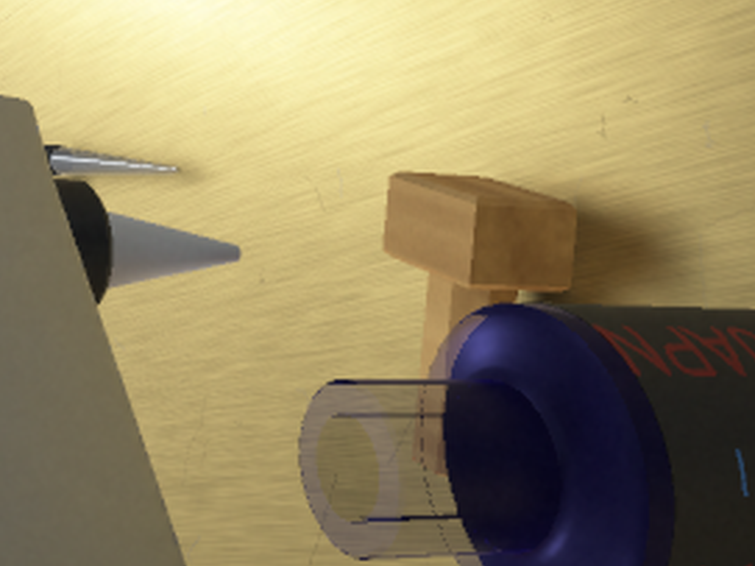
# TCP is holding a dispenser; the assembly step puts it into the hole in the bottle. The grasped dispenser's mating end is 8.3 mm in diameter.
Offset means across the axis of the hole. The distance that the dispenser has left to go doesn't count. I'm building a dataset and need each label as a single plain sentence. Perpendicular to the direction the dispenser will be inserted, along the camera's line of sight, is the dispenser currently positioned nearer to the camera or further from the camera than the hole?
It is positioned further from the camera.
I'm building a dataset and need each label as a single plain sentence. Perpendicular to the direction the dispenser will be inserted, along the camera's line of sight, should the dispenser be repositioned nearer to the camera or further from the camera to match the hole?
It should be repositioned nearer to the camera.
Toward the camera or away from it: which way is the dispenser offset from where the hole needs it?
Away
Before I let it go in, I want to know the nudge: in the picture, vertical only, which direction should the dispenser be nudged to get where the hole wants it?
Down
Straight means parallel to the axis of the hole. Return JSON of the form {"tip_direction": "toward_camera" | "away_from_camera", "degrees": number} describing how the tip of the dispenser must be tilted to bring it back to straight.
{"tip_direction": "away_from_camera", "degrees": 3.5}
